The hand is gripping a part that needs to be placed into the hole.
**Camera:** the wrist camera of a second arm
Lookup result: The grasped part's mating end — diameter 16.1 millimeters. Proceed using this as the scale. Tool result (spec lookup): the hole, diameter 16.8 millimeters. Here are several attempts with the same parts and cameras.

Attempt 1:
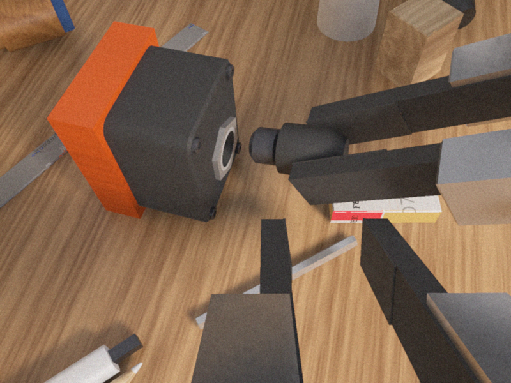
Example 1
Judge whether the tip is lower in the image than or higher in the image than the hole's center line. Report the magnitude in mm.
Higher, 4.4 mm

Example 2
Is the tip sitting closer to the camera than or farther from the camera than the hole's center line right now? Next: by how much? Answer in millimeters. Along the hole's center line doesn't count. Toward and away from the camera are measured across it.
Closer, 2.2 mm

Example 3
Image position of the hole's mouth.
[228, 149]

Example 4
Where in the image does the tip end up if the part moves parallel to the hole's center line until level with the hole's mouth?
[229, 139]

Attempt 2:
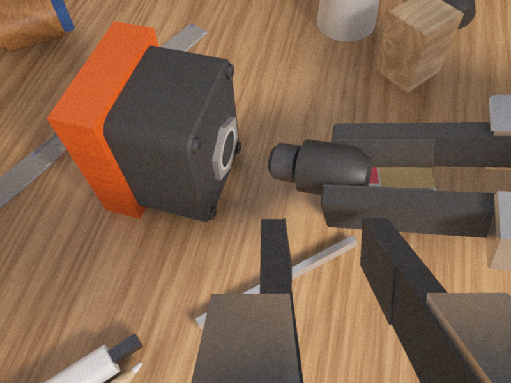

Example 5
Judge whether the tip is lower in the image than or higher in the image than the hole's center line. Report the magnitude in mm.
Lower, 0.6 mm

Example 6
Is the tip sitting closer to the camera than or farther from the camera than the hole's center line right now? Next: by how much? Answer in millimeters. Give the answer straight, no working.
Closer, 6.1 mm

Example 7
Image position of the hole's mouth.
[228, 149]

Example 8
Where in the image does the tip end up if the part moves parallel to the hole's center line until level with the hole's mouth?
[224, 149]

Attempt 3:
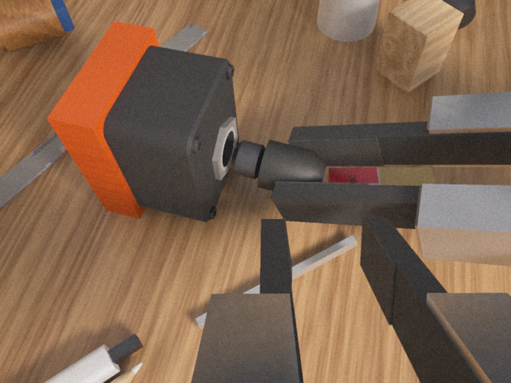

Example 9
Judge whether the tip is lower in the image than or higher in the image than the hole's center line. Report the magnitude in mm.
Lower, 2.4 mm

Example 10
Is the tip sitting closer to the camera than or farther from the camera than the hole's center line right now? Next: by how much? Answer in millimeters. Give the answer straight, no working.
Farther, 1.0 mm

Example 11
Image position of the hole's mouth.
[228, 149]

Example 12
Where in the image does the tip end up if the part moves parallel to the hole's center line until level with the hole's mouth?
[227, 154]

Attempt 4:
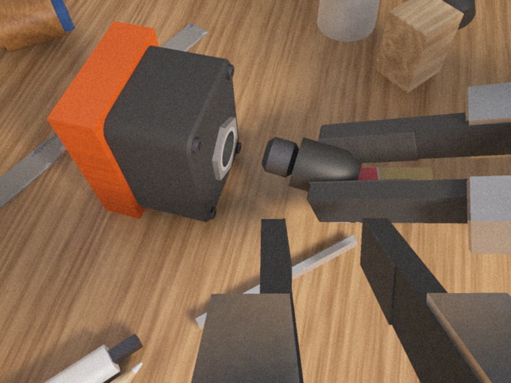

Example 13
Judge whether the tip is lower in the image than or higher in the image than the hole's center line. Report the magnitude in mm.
Higher, 1.9 mm

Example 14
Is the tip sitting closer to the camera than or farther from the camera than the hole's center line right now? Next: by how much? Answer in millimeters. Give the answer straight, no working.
Closer, 2.9 mm

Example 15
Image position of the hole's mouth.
[228, 149]

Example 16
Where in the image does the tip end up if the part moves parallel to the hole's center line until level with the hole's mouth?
[227, 144]

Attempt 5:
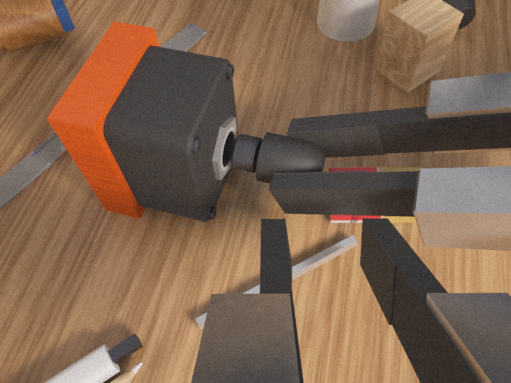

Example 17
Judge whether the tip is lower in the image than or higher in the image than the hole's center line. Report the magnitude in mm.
0.0 mm

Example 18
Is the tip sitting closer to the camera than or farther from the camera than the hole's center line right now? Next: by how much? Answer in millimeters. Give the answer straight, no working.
0.0 mm

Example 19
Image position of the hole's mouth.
[228, 149]

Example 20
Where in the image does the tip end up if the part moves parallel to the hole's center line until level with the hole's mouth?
[228, 149]

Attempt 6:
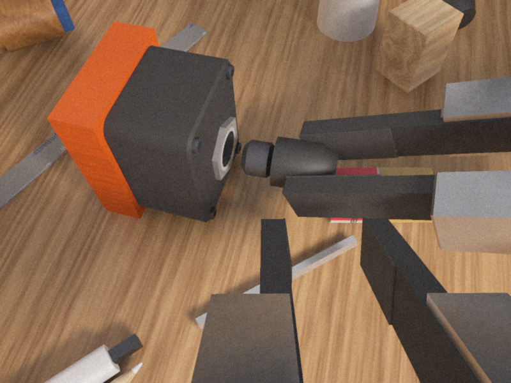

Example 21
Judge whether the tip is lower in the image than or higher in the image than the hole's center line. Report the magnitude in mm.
Lower, 1.8 mm

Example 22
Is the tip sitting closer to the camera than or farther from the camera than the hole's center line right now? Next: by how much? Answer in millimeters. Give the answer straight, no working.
Closer, 1.1 mm

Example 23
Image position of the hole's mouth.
[228, 149]

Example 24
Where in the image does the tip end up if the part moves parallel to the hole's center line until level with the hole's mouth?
[226, 152]

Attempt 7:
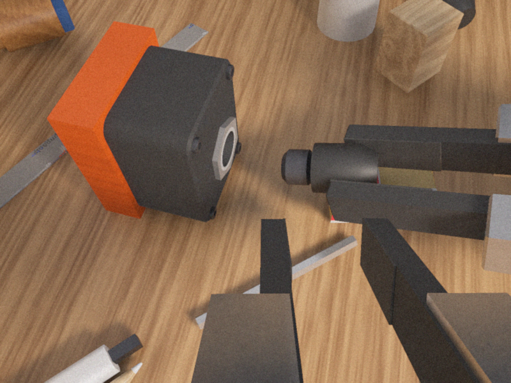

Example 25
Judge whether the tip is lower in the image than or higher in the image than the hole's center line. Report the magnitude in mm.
Lower, 2.4 mm

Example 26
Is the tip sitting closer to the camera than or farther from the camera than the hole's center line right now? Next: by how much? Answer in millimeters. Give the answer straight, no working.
Farther, 3.6 mm

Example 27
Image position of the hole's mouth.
[228, 149]

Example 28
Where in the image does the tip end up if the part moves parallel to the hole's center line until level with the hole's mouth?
[229, 154]

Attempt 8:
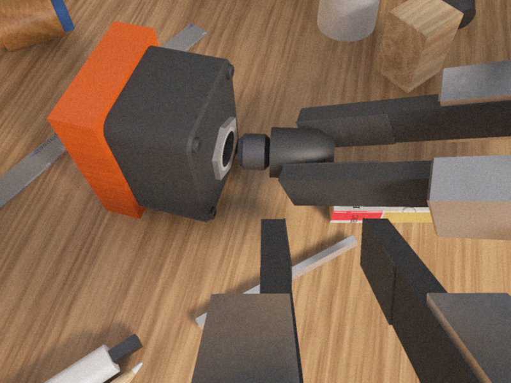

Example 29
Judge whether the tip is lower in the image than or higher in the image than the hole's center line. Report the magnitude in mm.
0.0 mm

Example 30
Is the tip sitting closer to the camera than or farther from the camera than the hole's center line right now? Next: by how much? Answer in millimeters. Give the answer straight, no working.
Closer, 4.6 mm

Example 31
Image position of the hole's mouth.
[228, 149]

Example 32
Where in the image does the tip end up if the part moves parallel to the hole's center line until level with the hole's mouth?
[225, 148]
